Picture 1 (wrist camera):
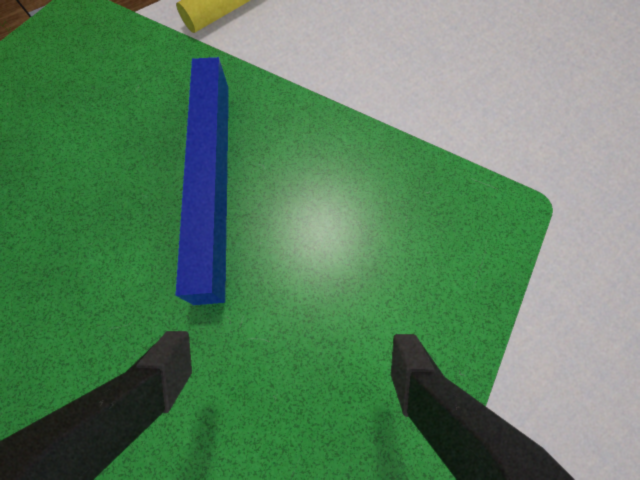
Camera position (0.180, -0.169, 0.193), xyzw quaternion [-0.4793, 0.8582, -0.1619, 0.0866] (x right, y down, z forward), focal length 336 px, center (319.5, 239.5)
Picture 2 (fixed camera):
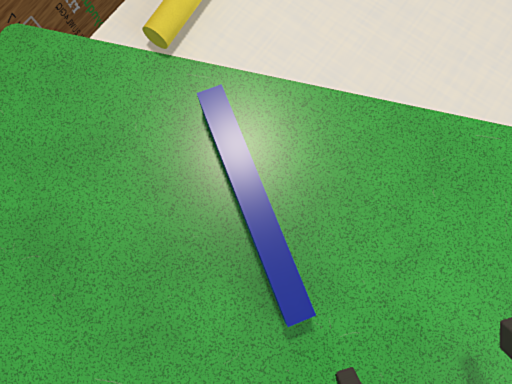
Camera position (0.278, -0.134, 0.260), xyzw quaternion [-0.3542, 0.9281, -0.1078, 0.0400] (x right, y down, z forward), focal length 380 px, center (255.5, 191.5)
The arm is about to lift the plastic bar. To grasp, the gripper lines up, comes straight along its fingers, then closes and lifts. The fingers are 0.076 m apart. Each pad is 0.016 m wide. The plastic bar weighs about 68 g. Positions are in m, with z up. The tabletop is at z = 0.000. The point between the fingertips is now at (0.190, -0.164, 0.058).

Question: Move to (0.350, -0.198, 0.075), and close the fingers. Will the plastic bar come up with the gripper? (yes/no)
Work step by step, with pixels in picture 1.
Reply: Open fingertips: (111, 23) and (264, 25)
Their height above the table: 0.075 m
Way in: clear.
Between the pads: nothing. They close 0.054 m short of it.
Answer: no
